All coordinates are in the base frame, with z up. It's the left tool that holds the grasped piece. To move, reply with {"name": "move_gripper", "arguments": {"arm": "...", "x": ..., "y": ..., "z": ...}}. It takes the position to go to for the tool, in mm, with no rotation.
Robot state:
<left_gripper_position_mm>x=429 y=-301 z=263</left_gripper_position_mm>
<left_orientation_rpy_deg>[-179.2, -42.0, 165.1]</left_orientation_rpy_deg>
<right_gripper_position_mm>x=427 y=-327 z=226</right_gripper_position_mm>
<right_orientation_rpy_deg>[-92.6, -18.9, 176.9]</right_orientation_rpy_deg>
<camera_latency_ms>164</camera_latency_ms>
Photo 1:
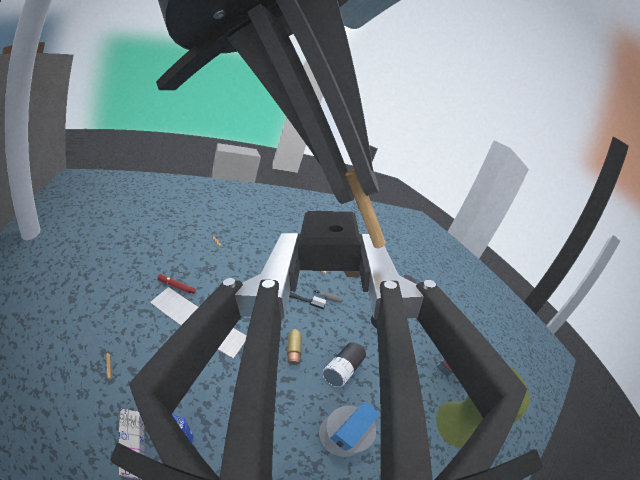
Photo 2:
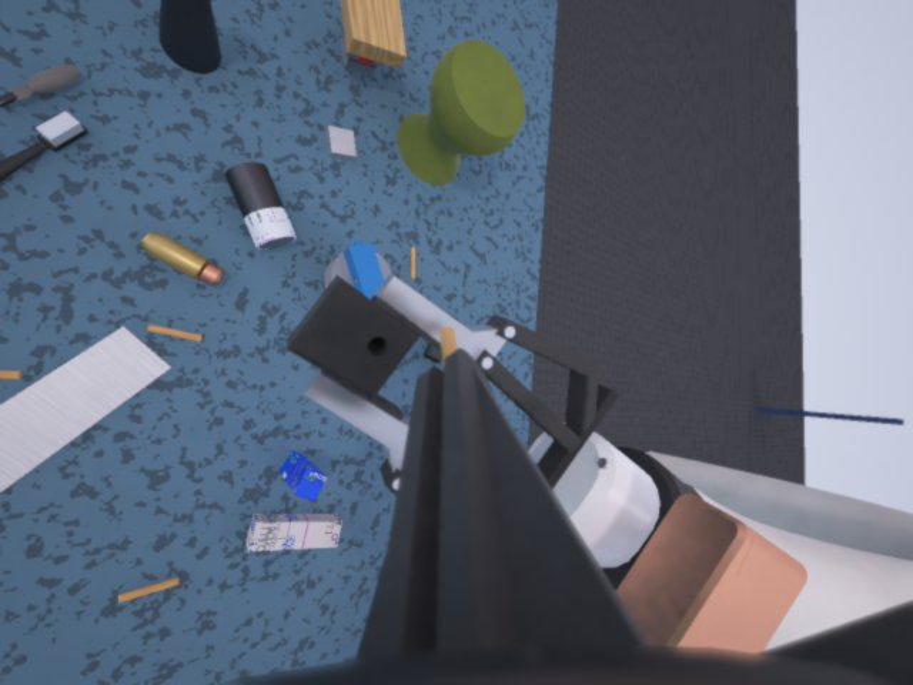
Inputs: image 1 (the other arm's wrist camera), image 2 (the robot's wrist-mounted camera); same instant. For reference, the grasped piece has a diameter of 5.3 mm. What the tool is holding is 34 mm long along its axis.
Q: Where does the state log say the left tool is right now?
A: x=429 y=-301 z=263
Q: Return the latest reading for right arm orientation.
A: [-92.6, -18.9, 176.9]
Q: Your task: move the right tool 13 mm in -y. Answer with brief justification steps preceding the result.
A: Now at x=427 y=-327 z=226
Move by x=0 y=-13 z=0
x: 427 + 0 = 427
y: -327 - 13 = -340
z: 226 + 0 = 226
Answer: {"name": "move_gripper", "arguments": {"arm": "right", "x": 427, "y": -340, "z": 226}}
